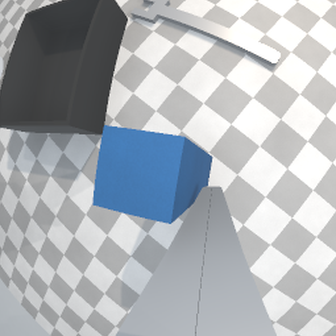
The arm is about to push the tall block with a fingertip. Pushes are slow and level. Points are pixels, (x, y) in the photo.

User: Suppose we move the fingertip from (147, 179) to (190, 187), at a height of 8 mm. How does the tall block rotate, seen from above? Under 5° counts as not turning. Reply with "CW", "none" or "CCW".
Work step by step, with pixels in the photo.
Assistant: In the photo, it goes mostly right.
The center of mass is at (175, 171). Projected to the push's height, it's at (190, 171).
The push's line passes below the center of mass.
Pushing right, below the center of mass, turns it counterclockwise.
Answer: CCW
